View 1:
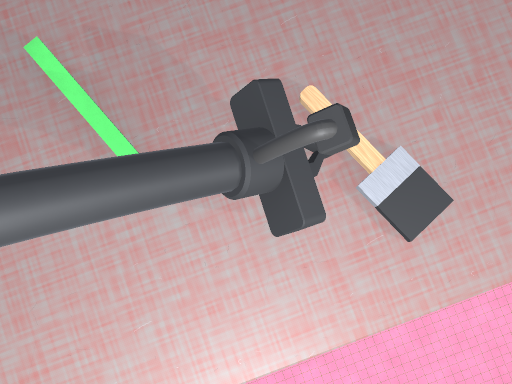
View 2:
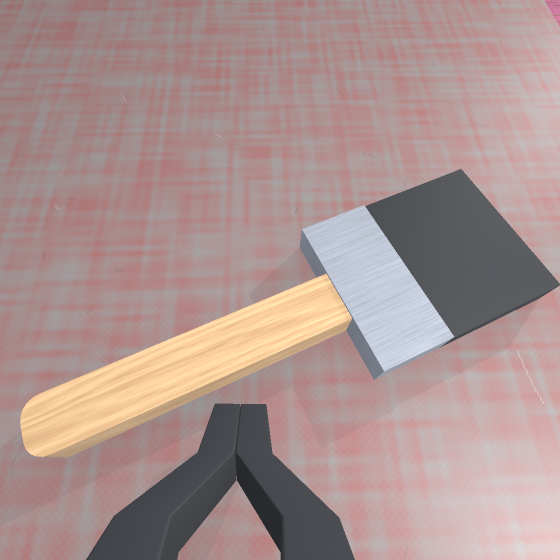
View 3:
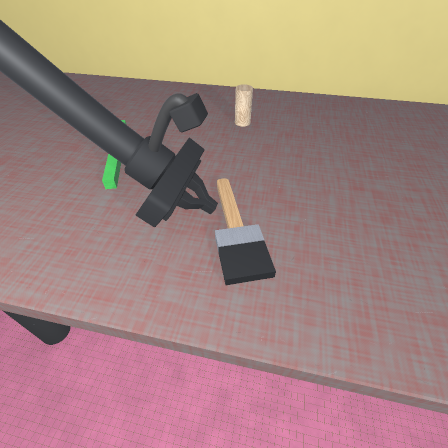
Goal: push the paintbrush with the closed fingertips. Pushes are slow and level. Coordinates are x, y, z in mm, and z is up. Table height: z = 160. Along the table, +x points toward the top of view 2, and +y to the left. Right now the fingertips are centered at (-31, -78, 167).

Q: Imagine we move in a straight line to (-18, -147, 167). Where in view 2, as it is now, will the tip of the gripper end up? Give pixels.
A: (460, 373)

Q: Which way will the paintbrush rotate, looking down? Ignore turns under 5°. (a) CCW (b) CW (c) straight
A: c

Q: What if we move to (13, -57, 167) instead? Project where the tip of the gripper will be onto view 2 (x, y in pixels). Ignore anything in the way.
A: (185, 285)
